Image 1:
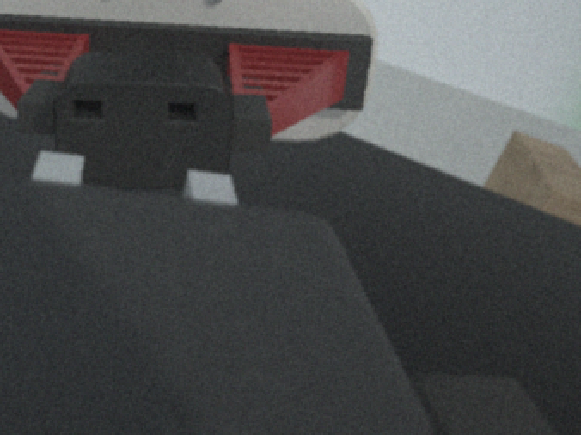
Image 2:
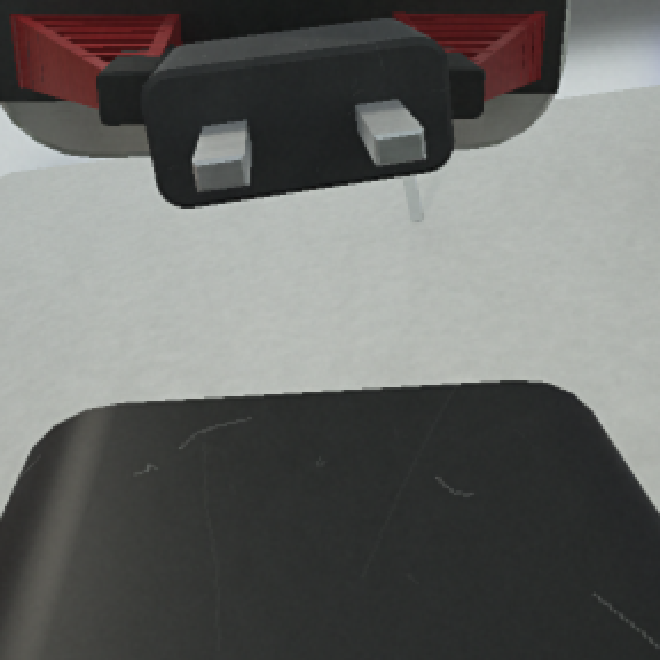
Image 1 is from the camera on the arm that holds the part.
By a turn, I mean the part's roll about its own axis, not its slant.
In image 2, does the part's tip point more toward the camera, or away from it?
toward
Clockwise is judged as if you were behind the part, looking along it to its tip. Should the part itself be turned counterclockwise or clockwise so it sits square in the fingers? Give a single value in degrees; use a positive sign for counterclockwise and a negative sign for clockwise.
7
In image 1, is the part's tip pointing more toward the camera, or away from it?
away
